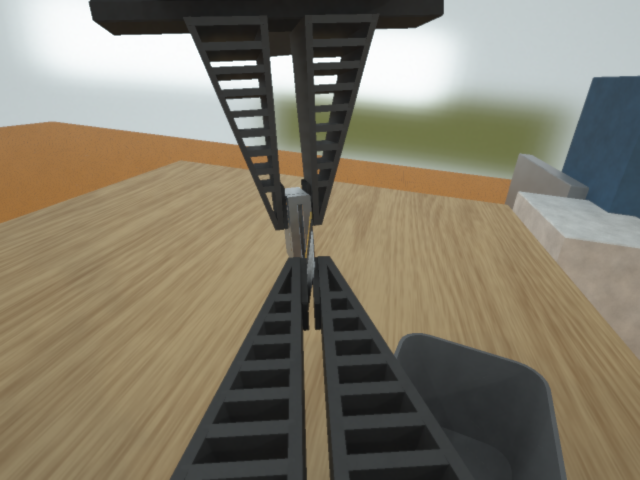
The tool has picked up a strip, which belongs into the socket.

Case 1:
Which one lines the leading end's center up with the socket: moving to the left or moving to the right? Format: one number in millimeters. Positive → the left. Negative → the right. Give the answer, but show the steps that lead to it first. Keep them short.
Leading end at (308, 236), socket at (302, 233)
Gap along the axis ≈ 20.4 mm
Pushed straight in, it lands at (297, 223)
Its miss has a component of 4.3 px to the left
Scale that way ≈ 2.53 px/mm
Offset = 4.3 / 2.53 = 1.7 mm
Answer: -1.7
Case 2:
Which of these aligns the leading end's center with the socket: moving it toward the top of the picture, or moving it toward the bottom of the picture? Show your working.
Leading end at (308, 236), socket at (302, 233)
Gap along the axis ≈ 20.4 mm
Pushed straight in, it lands at (297, 223)
Its miss has a component of 9.8 px toward the top of the picture
Scale that way ≈ 2.5 px/mm
Offset = 9.8 / 2.5 = 3.9 mm
Answer: down
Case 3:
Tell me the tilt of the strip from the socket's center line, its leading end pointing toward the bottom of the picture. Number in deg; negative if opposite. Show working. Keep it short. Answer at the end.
Leading end at (308, 236)
20 mm back along its center line: (309, 279)
If it were straight, that would be at (321, 254)
The difference has a component of 27.4 px toward the bottom of the picture
At about 3.21 px/mm, that's 27.4 / 3.21 = 8.5 mm
Its tail end leans asin(8.5 / 20) = 25° that way, so its leading end points toward the top of the picture
Answer: -25
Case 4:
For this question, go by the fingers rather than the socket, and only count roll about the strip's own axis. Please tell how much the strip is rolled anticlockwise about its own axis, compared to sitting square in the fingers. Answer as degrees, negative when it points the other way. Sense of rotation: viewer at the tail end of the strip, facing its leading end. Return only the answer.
-7
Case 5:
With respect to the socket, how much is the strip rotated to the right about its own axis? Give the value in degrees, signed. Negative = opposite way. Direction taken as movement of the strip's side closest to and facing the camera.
7
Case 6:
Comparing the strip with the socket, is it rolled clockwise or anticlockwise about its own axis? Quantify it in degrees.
clockwise, 7°
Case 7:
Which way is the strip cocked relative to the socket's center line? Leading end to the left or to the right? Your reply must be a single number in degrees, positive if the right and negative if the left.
9
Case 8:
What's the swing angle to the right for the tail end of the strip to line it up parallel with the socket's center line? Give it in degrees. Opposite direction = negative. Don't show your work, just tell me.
9
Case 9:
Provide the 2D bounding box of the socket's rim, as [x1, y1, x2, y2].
[297, 204, 306, 260]
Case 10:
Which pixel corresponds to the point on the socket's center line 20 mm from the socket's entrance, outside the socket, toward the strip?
(312, 247)
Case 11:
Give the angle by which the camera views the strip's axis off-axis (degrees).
40°
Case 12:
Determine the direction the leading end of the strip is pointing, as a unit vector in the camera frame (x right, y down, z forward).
[-0.05, -0.65, 0.76]
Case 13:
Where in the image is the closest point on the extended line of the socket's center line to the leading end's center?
(313, 247)
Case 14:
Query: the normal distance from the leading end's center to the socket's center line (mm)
4.3 mm
